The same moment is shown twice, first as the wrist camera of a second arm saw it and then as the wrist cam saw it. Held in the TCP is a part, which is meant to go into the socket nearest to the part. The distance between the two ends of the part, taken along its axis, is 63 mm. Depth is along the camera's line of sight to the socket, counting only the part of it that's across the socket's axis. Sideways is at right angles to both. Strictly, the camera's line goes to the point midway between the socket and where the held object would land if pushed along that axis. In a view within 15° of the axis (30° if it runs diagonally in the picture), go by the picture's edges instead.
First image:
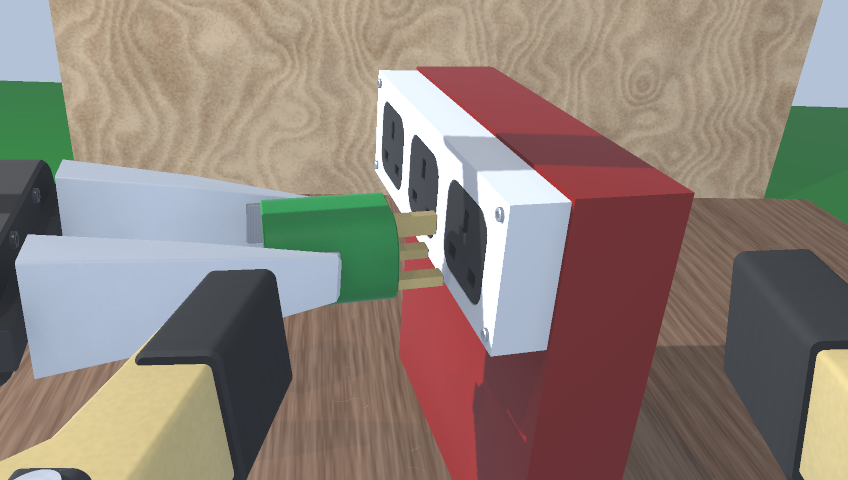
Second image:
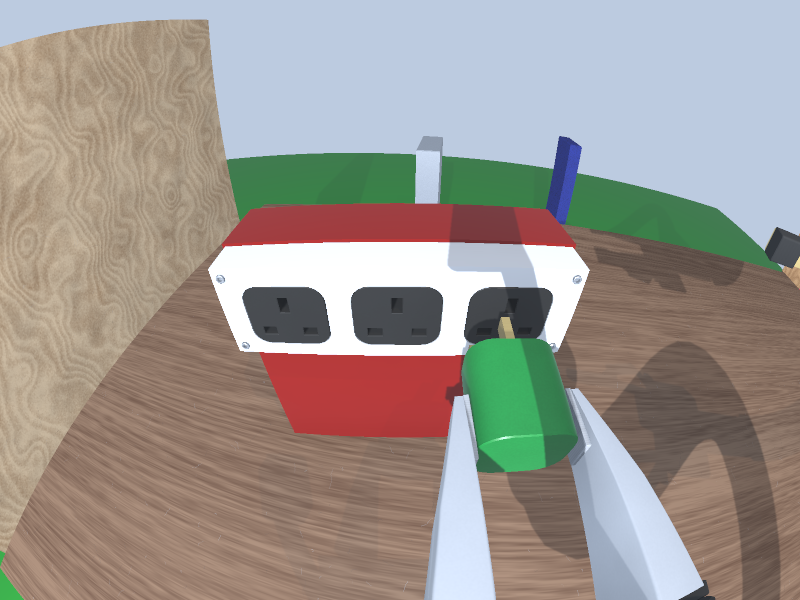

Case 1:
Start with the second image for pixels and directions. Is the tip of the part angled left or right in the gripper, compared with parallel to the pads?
right
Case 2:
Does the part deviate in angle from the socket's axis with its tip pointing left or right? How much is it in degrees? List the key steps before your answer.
Tip at x=500, y=333
50 mm back along its center line: x=518, y=426
If it were straight, that would be at x=524, y=424
The difference has a component of 6.1 px left
At about 2.58 px/mm, that's 6.1 / 2.58 = 2.4 mm
Its tail end leans asin(2.4 / 50) = 3° that way, so its tip points right
=> 3 deg right
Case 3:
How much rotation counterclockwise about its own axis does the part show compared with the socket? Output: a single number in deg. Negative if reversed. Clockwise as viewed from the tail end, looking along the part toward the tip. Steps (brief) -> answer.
Across its tip, its midline runs from x=471, y=333 to x=527, y=334
Matched to the socket, that would run from x=471, y=333 to x=527, y=334
So it's rolled about 0°
=> 0
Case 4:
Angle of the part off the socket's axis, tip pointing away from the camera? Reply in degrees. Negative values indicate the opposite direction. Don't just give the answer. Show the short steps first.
Tip at x=500, y=333
50 mm back along its center line: x=518, y=426
If it were straight, that would be at x=524, y=424
The difference has a component of 0.9 px away from the camera
At about 1.17 px/mm, that's 0.9 / 1.17 = 0.8 mm
Its tail end leans asin(0.8 / 50) = 1° that way, so its tip points toward the camera
=> -1
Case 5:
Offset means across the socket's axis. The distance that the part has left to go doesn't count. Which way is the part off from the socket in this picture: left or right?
left
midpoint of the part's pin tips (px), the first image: x=435, y=240
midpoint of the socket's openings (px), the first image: x=463, y=241
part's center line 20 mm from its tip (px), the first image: x=382, y=244
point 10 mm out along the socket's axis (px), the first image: x=437, y=242
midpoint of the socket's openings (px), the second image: x=508, y=318
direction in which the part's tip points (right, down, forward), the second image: [0.04, -0.65, 0.76]
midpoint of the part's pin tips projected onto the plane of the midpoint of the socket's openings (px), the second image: x=496, y=321
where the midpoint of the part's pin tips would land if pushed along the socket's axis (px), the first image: x=457, y=238
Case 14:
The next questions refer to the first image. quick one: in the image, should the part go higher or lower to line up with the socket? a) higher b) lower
b
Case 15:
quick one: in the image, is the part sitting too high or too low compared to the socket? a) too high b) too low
a
